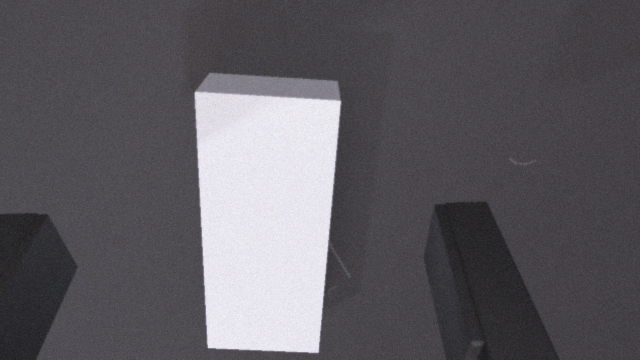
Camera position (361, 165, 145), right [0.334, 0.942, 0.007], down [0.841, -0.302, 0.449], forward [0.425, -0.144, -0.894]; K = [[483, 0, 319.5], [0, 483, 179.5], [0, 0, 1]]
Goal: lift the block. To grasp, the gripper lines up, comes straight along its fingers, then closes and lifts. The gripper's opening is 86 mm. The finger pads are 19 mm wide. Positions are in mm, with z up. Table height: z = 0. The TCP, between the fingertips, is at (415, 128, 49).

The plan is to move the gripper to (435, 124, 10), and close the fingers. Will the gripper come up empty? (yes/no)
no
